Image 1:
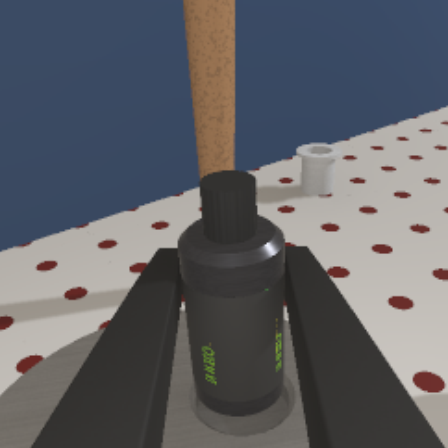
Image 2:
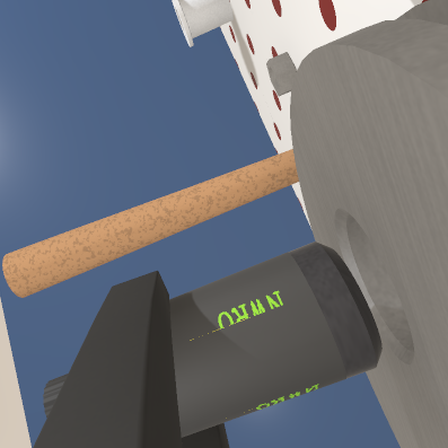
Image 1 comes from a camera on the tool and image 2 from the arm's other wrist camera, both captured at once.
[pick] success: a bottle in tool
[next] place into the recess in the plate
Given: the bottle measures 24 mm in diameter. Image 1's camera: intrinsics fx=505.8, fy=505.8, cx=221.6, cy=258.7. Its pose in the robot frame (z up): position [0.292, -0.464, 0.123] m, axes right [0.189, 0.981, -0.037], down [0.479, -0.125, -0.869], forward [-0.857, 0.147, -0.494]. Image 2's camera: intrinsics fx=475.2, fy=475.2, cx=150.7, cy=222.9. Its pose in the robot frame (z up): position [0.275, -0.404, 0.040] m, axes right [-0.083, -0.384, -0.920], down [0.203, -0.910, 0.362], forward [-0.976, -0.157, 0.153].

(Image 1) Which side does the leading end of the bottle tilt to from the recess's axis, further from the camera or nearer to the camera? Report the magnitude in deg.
further, 1 degree

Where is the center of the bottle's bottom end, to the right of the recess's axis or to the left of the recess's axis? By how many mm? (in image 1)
left, 1 mm

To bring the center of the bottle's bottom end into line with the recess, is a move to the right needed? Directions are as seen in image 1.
yes

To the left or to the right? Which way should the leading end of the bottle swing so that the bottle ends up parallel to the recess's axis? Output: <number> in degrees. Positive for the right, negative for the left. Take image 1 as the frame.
-1

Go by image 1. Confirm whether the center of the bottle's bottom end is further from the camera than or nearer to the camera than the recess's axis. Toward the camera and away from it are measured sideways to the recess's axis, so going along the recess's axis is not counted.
nearer
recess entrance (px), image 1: [242, 393]
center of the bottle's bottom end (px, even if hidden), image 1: [239, 387]
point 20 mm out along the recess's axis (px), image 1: [240, 336]
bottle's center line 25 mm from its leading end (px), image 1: [235, 313]
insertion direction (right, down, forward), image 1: [0.04, 0.87, 0.49]
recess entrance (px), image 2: [370, 283]
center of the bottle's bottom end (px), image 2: [352, 298]
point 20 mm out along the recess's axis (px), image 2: [264, 320]
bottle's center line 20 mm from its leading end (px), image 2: [248, 338]
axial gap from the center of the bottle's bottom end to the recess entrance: 4 mm
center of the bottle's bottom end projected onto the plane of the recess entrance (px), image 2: [374, 291]
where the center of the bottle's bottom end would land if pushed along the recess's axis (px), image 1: [239, 397]
